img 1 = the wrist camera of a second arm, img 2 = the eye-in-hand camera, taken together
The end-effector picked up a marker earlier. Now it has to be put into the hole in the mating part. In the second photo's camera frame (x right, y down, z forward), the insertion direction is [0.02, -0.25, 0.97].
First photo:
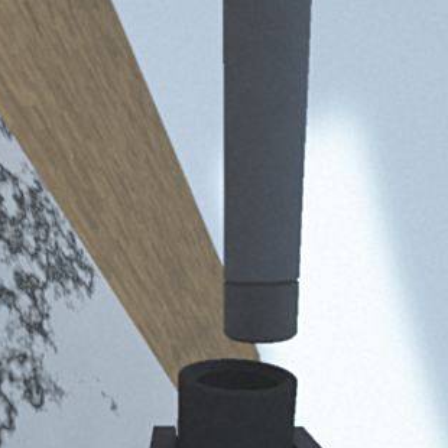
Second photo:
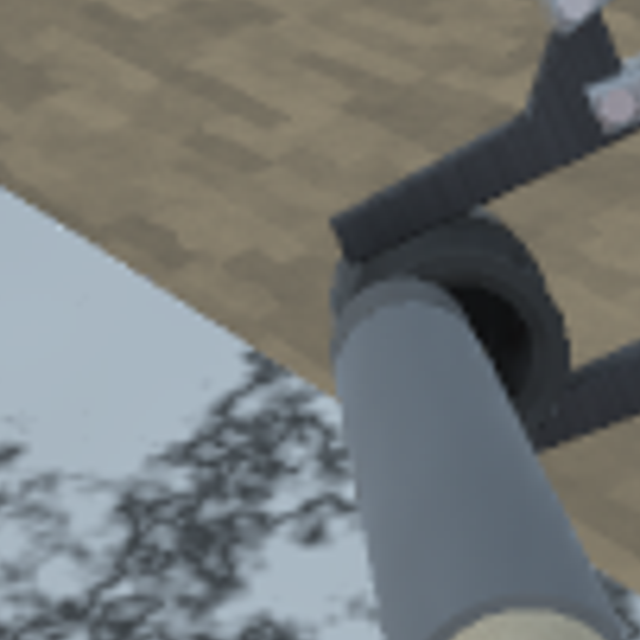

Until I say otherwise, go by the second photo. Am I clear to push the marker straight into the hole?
No. Swing the marker's tail end 2° toward the top of the picture, pivoting on its leading end. Shift the marker 8.6 mm right and 3.2 mm toward the bottom of the picture. Then slide it straight in.
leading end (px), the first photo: (259, 336)
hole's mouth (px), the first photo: (236, 374)
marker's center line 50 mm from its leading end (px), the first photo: (264, 118)
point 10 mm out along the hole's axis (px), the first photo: (238, 334)
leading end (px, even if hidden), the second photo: (400, 347)
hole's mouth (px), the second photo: (461, 359)
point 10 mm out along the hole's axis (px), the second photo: (469, 376)
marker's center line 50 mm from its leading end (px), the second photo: (440, 464)
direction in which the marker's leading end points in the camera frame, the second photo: [0.00, -0.28, 0.96]
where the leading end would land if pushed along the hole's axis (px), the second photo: (396, 335)
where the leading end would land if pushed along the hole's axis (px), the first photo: (258, 366)
